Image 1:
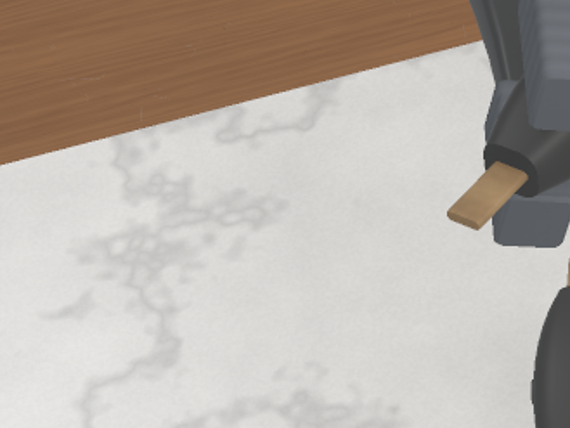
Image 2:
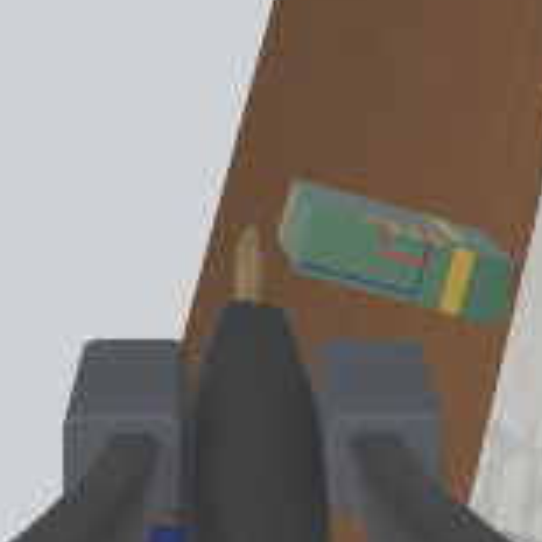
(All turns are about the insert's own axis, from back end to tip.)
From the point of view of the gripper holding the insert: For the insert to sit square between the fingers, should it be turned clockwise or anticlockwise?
Anticlockwise
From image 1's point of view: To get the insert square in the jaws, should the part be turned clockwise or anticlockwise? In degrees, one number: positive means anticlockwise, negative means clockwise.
-17
